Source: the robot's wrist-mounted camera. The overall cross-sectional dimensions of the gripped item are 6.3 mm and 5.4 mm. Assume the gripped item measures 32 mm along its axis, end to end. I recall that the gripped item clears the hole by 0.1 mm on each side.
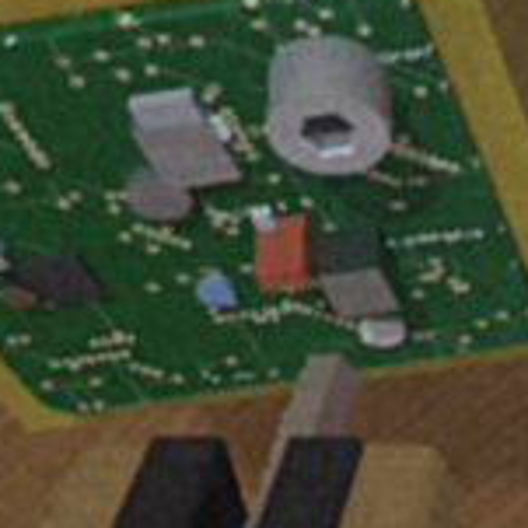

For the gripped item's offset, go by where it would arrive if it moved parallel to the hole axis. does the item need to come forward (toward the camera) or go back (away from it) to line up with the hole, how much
forward, 2.3 mm
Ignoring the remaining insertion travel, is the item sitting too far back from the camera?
Yes.
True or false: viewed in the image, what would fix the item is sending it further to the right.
False
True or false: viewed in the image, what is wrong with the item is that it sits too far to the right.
True
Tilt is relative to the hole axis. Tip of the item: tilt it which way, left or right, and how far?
11° to the left
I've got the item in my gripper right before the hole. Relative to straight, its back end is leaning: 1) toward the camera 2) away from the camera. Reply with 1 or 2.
1
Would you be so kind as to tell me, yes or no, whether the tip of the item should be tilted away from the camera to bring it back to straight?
No
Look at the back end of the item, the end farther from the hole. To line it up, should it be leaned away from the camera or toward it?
Away
